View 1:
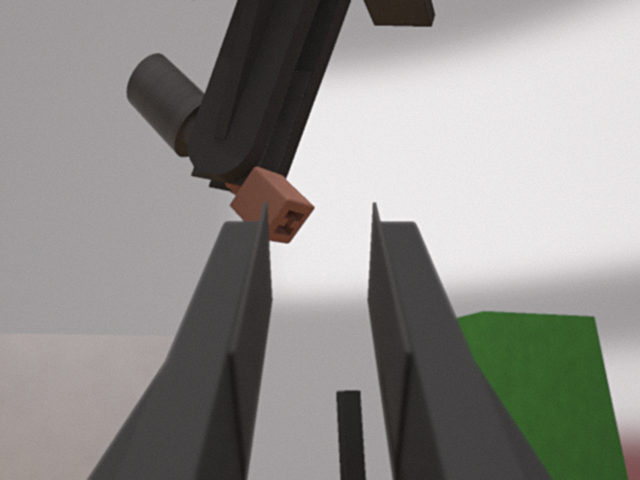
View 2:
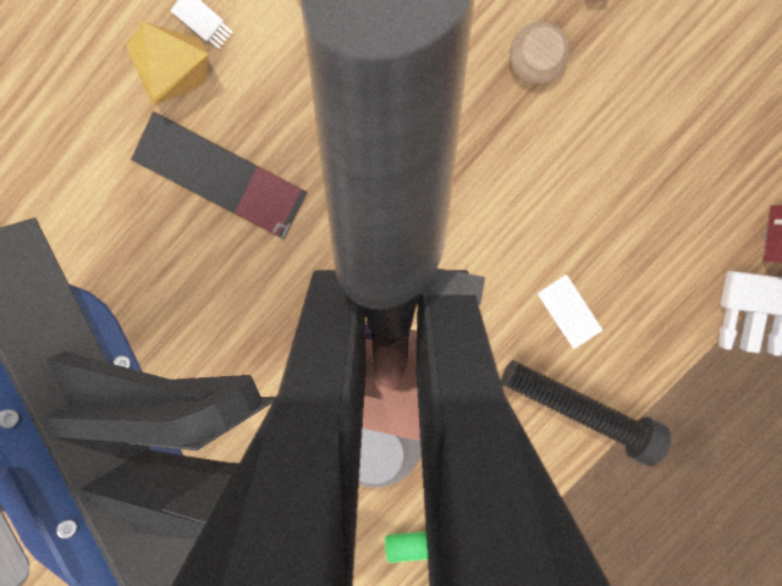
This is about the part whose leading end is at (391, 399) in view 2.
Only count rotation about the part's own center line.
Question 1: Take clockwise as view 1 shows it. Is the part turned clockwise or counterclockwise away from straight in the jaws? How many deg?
Counterclockwise, 13°
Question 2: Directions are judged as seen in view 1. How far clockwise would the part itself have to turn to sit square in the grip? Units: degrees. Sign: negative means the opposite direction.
+13
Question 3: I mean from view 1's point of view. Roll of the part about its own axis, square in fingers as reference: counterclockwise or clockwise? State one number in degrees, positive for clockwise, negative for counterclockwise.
-13
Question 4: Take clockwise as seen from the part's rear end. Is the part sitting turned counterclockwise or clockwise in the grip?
Clockwise
